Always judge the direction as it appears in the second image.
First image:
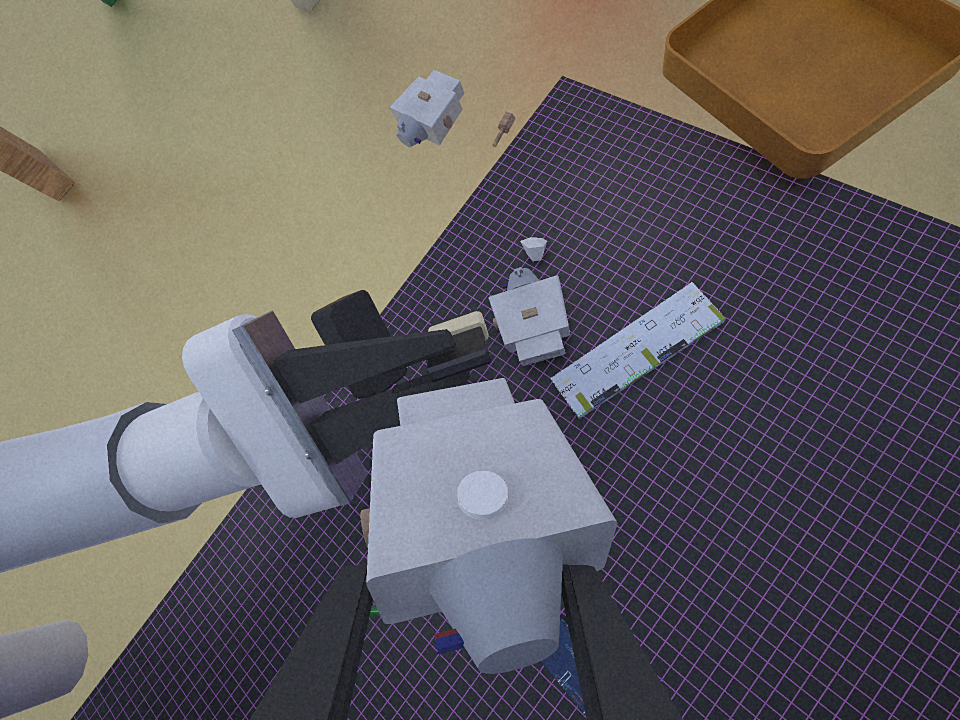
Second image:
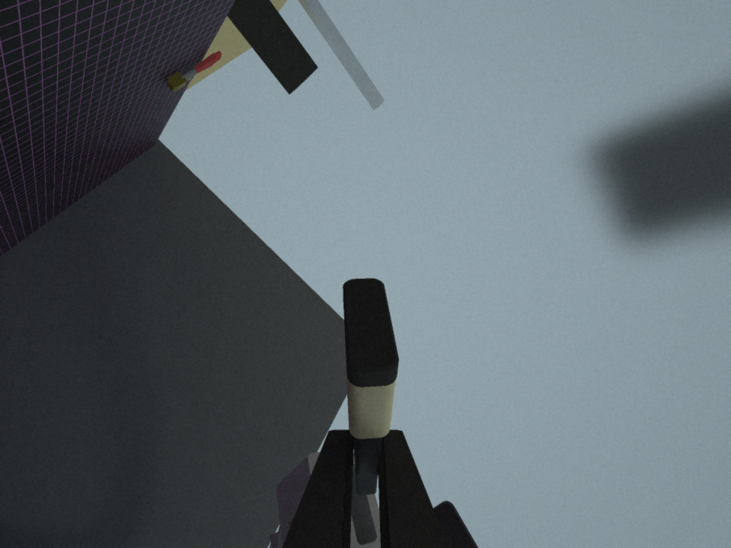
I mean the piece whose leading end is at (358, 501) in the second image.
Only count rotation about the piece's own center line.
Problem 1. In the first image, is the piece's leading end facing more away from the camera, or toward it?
away
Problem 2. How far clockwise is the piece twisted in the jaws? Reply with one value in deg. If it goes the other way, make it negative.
3
